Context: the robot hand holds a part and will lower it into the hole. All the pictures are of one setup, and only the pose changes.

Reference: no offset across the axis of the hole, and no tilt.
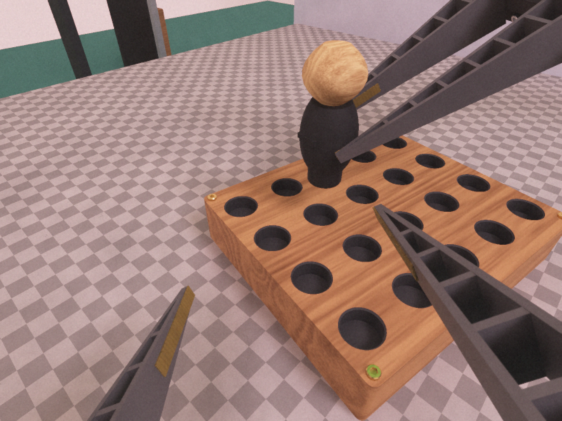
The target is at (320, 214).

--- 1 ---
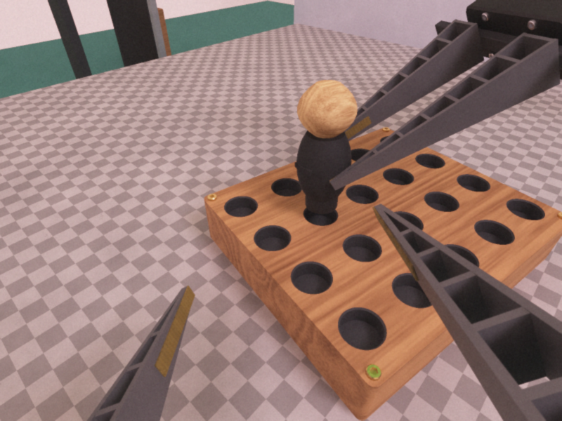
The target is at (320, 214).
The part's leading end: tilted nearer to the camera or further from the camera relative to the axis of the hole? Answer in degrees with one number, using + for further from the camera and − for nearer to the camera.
-4

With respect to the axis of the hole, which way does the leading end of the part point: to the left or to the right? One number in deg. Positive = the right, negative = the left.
2

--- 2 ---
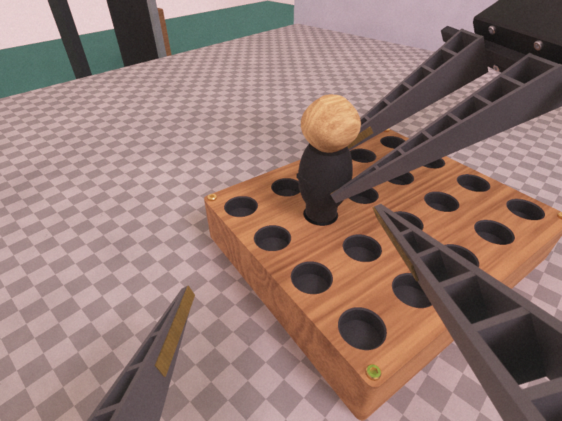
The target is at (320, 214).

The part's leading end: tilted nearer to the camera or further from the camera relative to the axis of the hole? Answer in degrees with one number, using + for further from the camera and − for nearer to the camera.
0

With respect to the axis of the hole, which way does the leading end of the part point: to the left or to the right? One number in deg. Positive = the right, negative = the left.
0

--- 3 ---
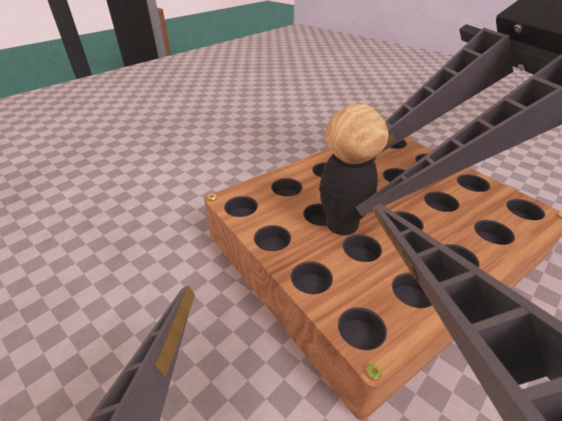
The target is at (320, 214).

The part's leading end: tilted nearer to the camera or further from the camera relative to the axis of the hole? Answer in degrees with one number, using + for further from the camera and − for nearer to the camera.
0

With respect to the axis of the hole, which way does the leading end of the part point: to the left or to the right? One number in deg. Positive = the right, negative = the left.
0

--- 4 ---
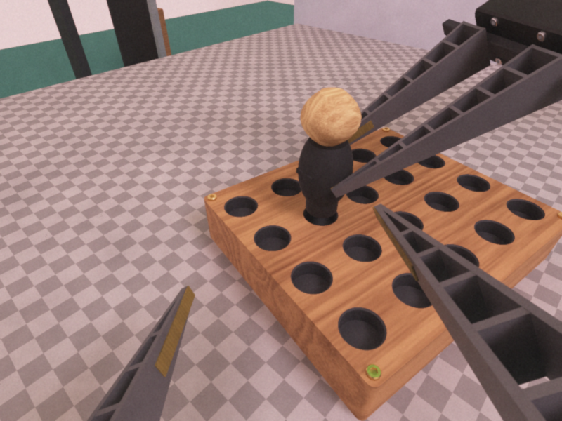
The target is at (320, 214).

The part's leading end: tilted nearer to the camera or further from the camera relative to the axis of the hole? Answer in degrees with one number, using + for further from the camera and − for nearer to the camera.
0

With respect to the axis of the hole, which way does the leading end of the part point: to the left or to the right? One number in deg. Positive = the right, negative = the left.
0

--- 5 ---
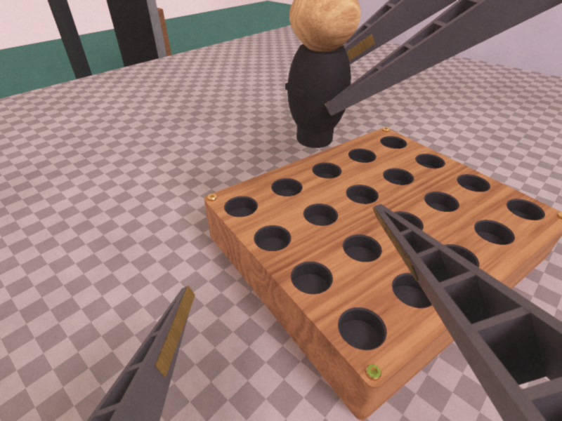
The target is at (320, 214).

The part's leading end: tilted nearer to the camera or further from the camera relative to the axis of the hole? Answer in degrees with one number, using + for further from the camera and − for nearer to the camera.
0

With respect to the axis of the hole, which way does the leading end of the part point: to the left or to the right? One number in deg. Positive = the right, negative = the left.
-1

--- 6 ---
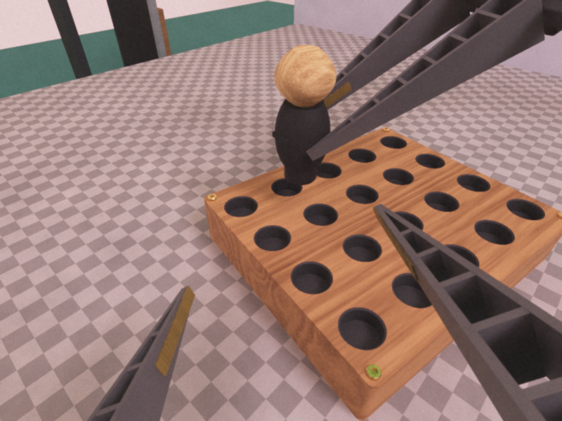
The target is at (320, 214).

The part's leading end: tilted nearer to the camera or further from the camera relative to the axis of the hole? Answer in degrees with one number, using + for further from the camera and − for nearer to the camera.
0

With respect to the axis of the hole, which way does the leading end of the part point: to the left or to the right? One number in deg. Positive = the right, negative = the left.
0

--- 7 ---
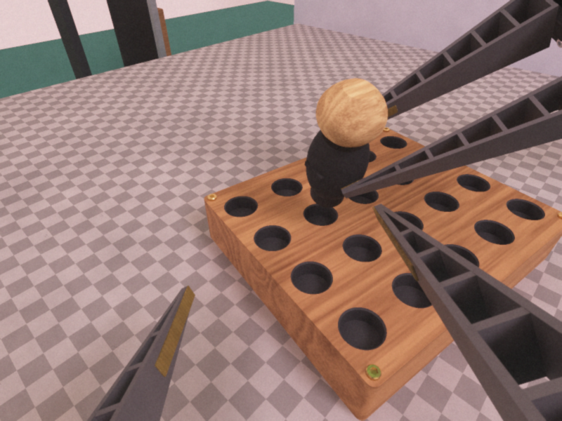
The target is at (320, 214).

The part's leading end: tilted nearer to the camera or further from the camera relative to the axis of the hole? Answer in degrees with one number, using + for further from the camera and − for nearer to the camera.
17

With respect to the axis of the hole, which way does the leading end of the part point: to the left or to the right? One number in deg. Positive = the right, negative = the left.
-6
